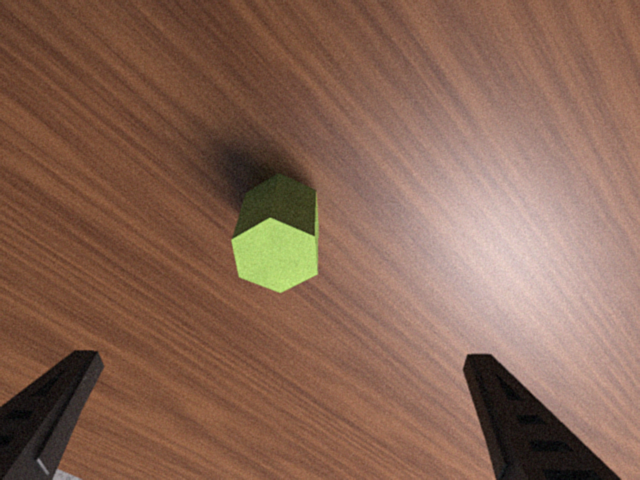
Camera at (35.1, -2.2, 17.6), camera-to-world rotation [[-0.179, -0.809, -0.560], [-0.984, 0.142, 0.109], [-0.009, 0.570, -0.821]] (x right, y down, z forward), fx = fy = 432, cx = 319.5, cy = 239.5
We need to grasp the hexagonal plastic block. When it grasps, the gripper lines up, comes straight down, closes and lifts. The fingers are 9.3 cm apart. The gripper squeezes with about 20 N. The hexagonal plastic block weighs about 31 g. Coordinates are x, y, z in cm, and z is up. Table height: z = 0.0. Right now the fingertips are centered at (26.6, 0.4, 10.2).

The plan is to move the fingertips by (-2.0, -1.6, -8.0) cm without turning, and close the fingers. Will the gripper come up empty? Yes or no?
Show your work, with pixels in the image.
Open fingertips: (236, 236) and (452, 238)
Their height above the table: 2.2 cm
Way in: clear.
The fingers overlap it by 1.6 cm from their tips.
Width at the pads: 3.1 cm
Once gripped, the pads press on it head-on.
Weight: about 31 g
Center of mass: (279, 231), 0.1 cm horizontally from the middle of where it's gripped
The pads can hold that.
Answer: No

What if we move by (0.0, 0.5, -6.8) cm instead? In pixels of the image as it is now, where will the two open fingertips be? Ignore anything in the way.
(165, 219) and (404, 221)

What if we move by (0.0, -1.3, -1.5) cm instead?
(167, 310) and (497, 312)
